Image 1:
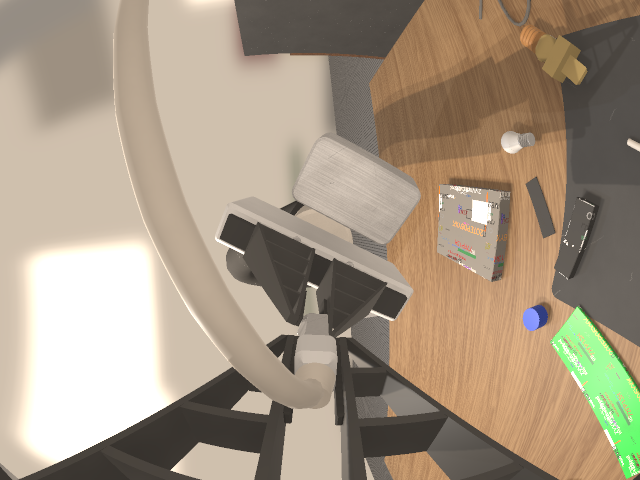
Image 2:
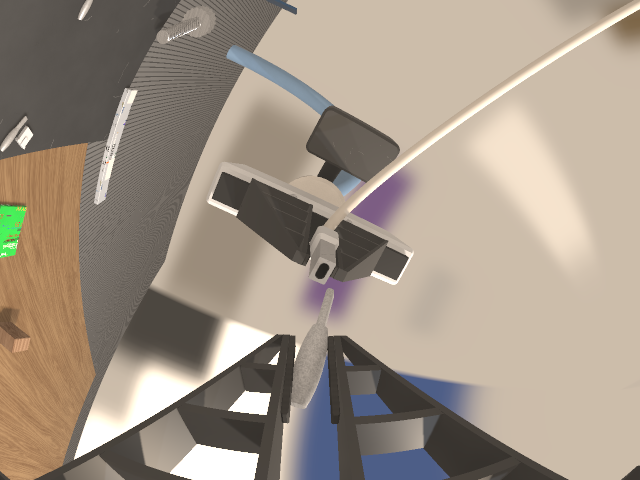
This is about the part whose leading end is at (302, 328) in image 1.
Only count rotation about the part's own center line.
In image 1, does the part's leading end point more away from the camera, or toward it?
Toward
